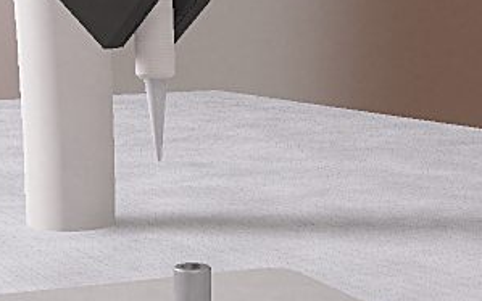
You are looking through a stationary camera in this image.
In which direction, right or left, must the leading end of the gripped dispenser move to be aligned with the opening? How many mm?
Right, 8.0 mm
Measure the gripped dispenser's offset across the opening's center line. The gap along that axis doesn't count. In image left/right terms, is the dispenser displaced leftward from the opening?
Yes
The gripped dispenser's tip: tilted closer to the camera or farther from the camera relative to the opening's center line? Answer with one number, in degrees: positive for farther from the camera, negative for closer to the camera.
-3
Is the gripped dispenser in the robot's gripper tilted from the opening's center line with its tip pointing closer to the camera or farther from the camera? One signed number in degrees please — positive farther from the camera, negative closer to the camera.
-3
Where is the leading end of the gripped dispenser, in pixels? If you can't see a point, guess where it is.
(159, 161)
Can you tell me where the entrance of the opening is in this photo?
(192, 266)
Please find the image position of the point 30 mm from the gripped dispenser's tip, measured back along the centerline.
(154, 35)
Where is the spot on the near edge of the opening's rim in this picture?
(192, 269)
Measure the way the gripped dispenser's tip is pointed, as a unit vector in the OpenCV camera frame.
[0.04, 0.99, 0.15]
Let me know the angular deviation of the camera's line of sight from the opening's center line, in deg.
77°
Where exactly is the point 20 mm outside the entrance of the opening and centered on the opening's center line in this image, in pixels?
(192, 185)
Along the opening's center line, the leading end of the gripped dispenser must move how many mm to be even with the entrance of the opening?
25.7 mm
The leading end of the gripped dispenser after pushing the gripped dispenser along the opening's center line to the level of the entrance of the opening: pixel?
(159, 265)
